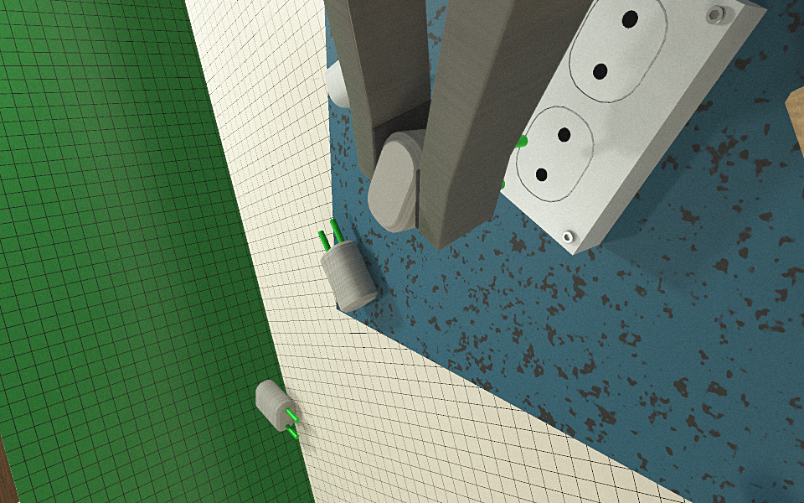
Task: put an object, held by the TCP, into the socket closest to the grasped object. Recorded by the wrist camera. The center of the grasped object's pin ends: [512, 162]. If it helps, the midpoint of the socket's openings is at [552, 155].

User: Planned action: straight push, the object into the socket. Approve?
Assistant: Yes. It's lined up and straight, so push it straight in.
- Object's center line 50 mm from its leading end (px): [413, 180]
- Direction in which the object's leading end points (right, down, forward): [0.74, -0.22, 0.63]
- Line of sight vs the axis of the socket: 34 deg
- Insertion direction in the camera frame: [0.74, -0.22, 0.63]

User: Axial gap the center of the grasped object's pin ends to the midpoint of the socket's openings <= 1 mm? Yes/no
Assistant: No
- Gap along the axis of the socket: 26.6 mm
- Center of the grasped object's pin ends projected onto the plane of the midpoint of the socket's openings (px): [553, 155]
